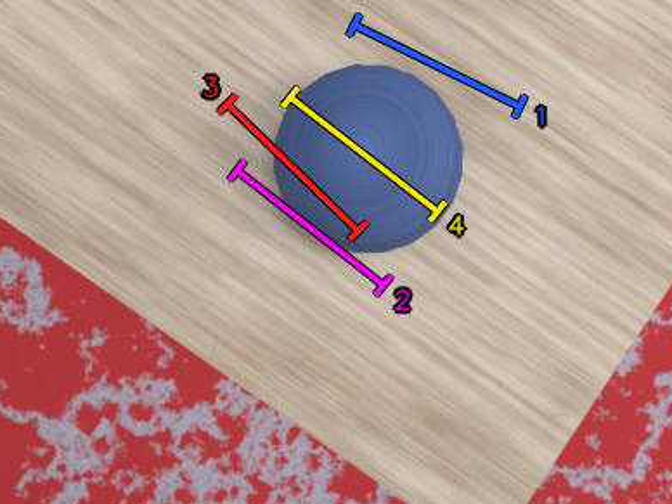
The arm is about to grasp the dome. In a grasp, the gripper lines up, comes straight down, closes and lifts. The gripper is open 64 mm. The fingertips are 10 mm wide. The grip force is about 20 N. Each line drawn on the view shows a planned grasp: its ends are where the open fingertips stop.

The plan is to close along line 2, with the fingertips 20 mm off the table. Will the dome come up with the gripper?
No
